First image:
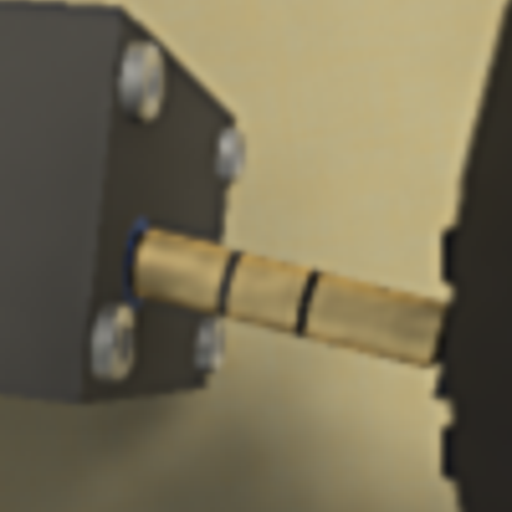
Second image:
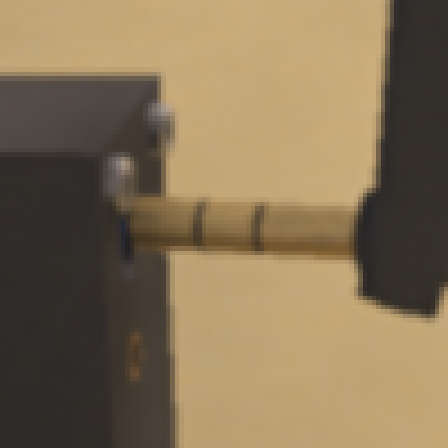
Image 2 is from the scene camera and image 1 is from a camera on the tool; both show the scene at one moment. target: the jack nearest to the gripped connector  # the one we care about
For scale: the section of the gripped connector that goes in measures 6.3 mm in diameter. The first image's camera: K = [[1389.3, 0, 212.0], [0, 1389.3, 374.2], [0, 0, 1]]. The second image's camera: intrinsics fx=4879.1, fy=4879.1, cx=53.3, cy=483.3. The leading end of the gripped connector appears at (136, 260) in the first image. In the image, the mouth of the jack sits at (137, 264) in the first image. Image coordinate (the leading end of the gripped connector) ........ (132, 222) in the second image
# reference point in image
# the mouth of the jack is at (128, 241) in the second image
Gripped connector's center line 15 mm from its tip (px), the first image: (289, 298)
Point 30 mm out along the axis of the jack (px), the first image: (451, 297)
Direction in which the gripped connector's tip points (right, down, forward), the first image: [-0.95, -0.25, 0.19]
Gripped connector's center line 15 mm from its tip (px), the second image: (249, 228)
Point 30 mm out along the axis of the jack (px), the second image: (373, 246)
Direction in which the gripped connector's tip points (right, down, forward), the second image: [-0.93, -0.07, 0.36]
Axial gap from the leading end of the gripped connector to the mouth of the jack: 0.5 mm
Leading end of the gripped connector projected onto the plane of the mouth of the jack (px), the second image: (128, 221)
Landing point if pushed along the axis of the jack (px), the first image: (131, 260)
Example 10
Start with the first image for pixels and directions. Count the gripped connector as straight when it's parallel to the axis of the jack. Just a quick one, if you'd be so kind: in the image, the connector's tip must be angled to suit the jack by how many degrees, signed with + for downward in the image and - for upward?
+8°
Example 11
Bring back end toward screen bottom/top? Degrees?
Toward screen top, 8°
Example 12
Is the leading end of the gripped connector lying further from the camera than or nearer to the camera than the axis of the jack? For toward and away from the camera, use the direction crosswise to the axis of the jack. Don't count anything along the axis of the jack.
Nearer
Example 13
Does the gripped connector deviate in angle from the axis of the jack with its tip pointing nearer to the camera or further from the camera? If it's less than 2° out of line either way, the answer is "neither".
neither
